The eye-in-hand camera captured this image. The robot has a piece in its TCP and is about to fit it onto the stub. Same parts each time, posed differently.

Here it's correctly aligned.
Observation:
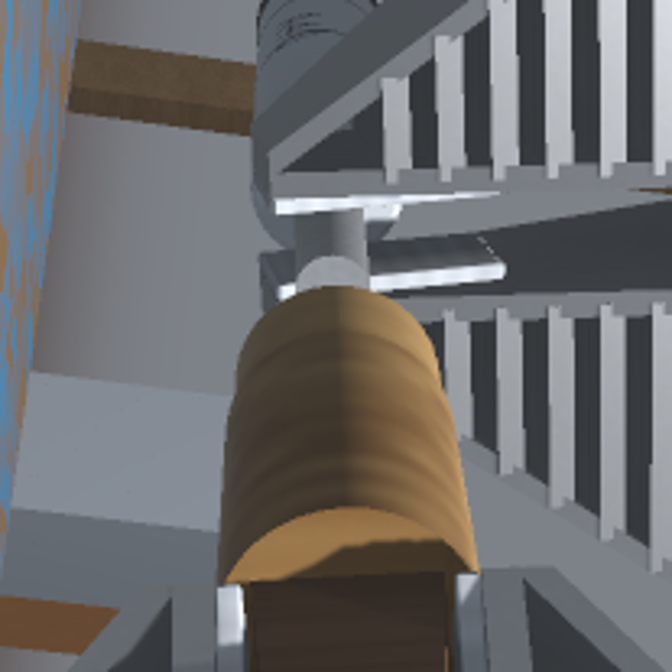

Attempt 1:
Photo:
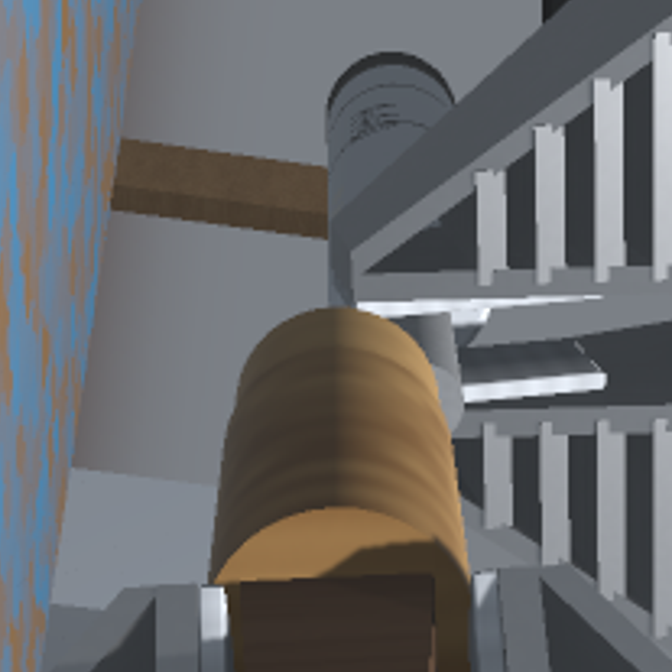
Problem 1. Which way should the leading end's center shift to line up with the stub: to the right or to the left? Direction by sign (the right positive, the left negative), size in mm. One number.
5.6
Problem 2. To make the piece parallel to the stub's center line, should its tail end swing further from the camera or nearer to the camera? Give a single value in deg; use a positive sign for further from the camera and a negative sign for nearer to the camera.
0
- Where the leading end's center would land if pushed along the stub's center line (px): (337, 403)

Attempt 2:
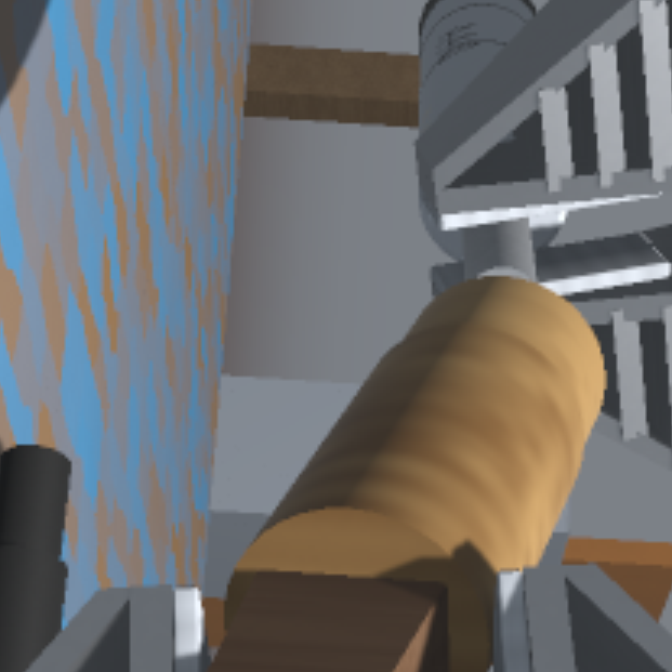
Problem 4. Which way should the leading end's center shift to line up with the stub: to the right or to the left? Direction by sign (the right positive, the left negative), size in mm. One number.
0.2
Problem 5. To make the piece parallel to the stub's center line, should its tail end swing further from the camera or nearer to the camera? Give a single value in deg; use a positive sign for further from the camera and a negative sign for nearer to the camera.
0
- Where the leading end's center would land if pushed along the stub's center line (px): (495, 261)

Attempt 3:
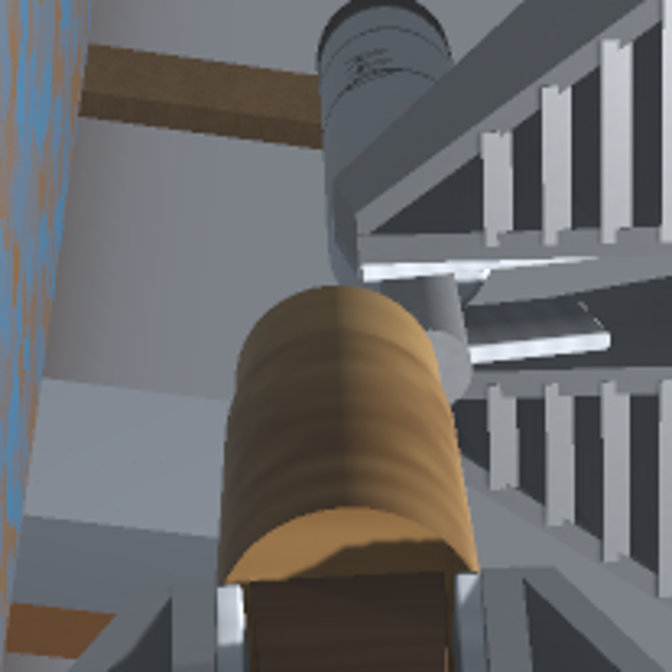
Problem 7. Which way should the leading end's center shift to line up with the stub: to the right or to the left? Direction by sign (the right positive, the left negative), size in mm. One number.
6.2
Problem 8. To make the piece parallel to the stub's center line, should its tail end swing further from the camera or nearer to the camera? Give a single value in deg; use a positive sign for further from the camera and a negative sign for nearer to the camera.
0
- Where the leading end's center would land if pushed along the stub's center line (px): (337, 380)

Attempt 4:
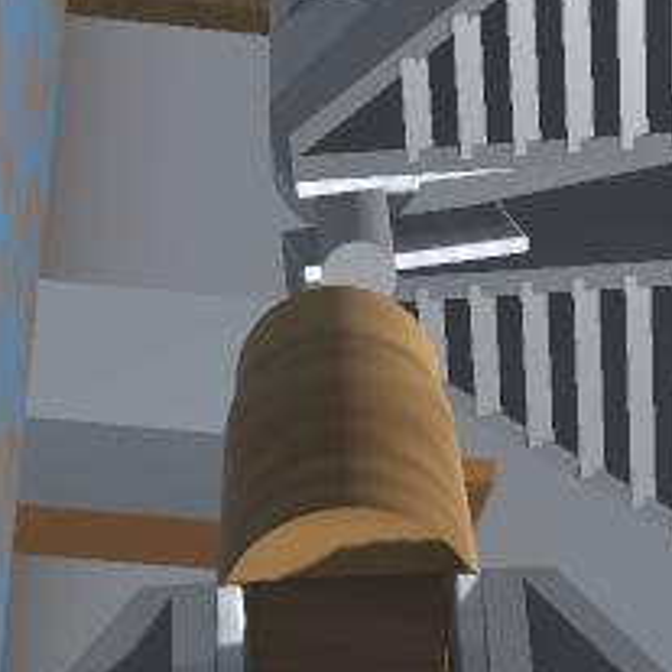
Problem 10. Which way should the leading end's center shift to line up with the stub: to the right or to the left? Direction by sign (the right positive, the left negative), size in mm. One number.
2.1
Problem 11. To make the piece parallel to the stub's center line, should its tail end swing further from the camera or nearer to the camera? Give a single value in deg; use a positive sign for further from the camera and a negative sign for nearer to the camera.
2
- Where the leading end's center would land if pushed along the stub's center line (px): (330, 278)

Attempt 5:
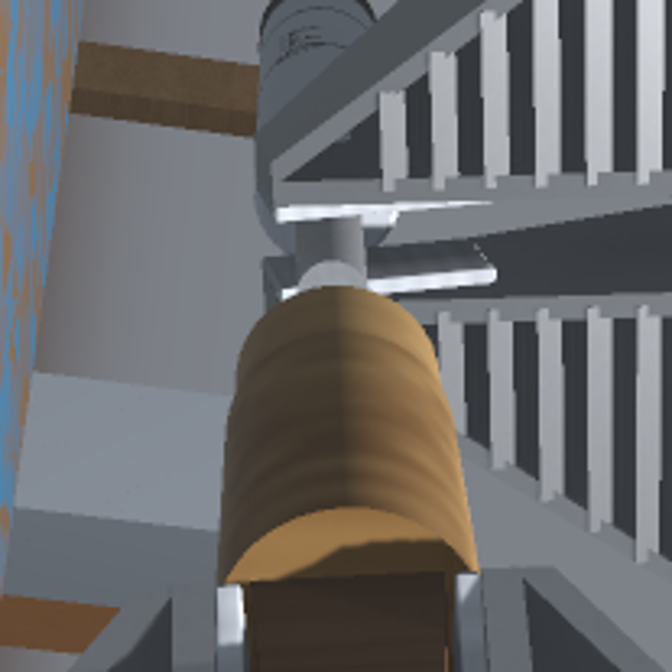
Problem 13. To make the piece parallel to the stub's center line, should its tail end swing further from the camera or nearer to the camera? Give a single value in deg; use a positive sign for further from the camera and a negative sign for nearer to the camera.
0
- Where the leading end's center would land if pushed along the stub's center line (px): (331, 255)

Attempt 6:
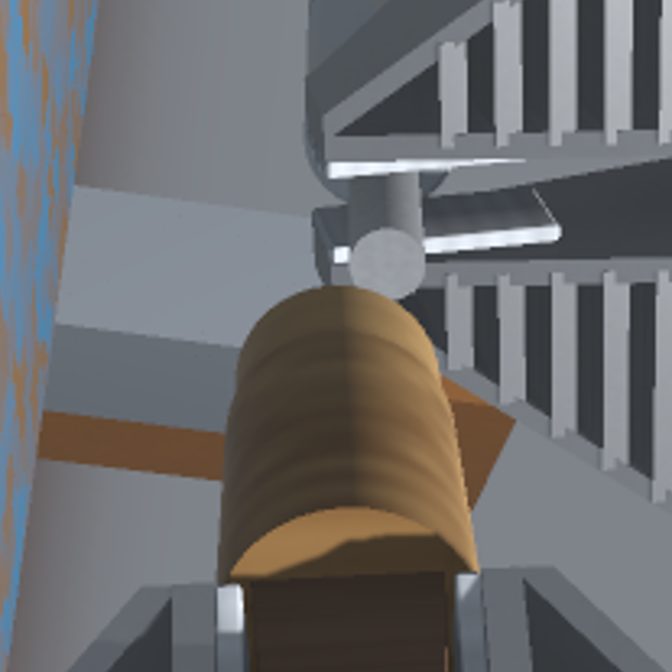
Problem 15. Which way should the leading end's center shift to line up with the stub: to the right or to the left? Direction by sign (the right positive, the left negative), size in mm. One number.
3.6
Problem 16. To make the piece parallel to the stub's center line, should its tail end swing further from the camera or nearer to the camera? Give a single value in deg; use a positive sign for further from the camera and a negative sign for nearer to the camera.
4
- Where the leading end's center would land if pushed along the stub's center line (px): (337, 277)

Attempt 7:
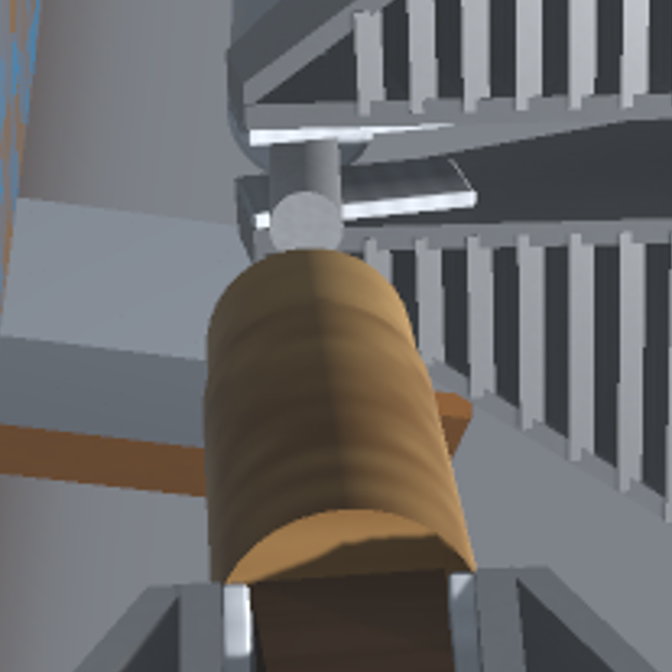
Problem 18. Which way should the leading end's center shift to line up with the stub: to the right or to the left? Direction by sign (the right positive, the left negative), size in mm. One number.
0.0
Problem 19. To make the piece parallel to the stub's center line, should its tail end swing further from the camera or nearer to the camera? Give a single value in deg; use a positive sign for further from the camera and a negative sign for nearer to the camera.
0
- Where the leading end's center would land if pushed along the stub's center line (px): (305, 209)
